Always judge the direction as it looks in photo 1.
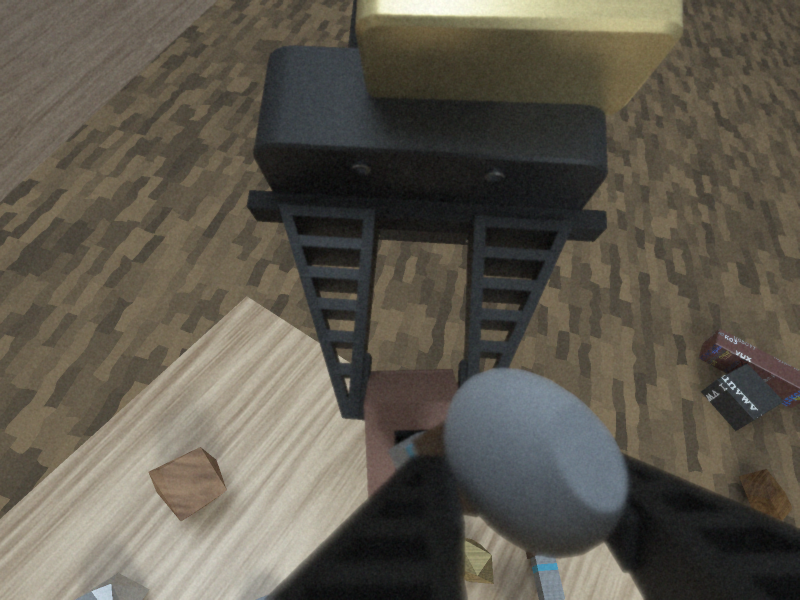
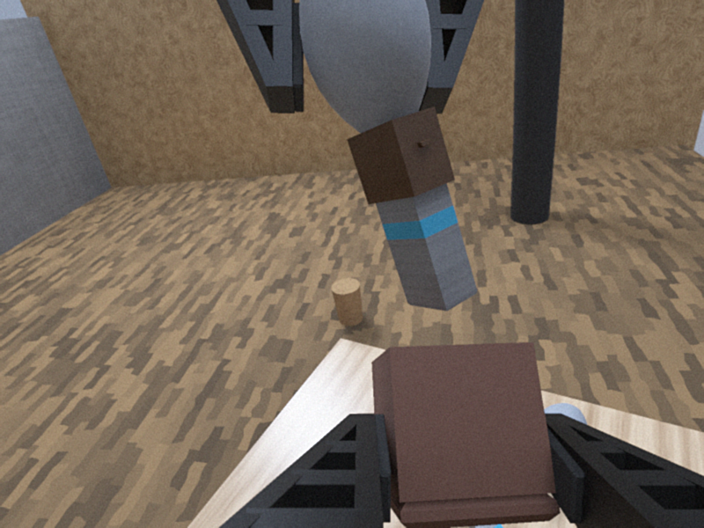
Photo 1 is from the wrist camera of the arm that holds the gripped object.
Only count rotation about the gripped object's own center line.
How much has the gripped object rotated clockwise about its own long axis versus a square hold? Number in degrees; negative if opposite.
-27.4
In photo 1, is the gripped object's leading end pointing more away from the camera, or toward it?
away
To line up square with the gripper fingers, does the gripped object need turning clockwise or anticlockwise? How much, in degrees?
clockwise, 27.4 deg
